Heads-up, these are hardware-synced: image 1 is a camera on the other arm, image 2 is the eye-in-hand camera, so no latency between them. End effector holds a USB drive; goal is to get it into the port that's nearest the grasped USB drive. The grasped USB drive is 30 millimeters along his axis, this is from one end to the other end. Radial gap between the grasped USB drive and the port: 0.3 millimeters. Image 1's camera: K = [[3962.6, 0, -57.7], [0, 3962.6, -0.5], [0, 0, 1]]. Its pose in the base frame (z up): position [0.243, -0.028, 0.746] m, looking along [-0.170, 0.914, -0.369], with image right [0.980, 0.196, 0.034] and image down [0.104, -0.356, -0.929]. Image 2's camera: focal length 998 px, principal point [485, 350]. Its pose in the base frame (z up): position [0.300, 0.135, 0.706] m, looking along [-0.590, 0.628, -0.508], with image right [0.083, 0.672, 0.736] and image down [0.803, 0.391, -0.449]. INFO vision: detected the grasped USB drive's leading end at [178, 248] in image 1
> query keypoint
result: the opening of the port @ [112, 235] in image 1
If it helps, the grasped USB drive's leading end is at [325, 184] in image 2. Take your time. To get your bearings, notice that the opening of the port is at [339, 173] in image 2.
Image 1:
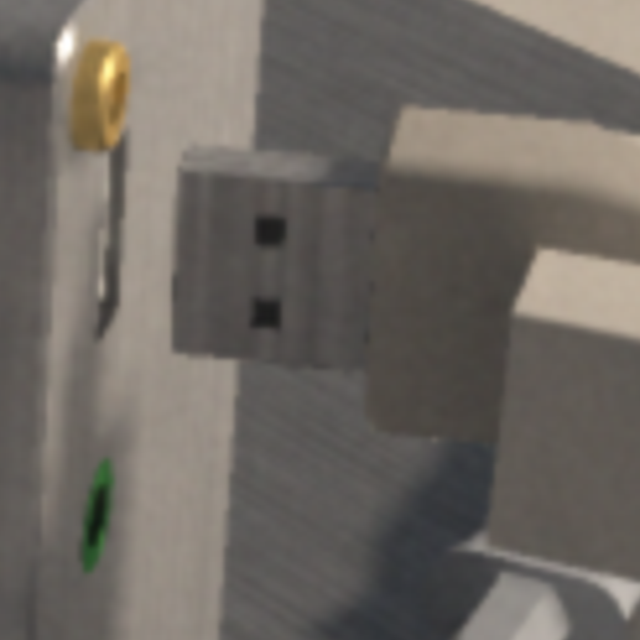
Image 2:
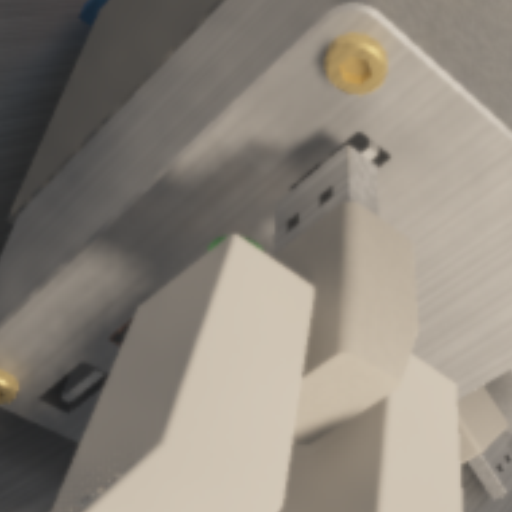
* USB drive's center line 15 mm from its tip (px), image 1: [430, 272]
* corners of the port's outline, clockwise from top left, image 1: [128, 124], [118, 312], [96, 347], [106, 156]
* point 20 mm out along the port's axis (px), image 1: [438, 288]
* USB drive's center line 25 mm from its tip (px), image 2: [323, 361]
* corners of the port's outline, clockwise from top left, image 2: [286, 190], [359, 129], [392, 156], [320, 214]
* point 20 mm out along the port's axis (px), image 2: [322, 298]
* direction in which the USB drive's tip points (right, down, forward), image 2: [-0.09, -0.78, 0.62]
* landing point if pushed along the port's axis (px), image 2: [329, 157]
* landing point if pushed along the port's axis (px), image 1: [103, 236]

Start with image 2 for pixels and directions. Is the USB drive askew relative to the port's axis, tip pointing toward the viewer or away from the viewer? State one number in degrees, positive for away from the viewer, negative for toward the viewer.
-1.4

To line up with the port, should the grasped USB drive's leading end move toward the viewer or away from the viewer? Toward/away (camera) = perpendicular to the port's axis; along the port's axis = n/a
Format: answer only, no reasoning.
away

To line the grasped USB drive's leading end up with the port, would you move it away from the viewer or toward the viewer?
away

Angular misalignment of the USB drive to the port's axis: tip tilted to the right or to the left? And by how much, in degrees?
left, 4.9°

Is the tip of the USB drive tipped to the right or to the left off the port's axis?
left

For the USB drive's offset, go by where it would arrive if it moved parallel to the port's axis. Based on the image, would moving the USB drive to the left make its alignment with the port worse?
Yes

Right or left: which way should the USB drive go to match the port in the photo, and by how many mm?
Right, 1.3 mm

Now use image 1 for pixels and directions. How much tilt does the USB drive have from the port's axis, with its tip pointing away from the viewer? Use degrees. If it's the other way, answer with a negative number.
-3.6

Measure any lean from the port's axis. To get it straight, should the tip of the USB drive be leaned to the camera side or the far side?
Lean it 3.6° to the far side.

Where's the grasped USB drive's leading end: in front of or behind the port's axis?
in front

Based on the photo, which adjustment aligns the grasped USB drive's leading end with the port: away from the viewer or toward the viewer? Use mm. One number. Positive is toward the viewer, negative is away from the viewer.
-2.5
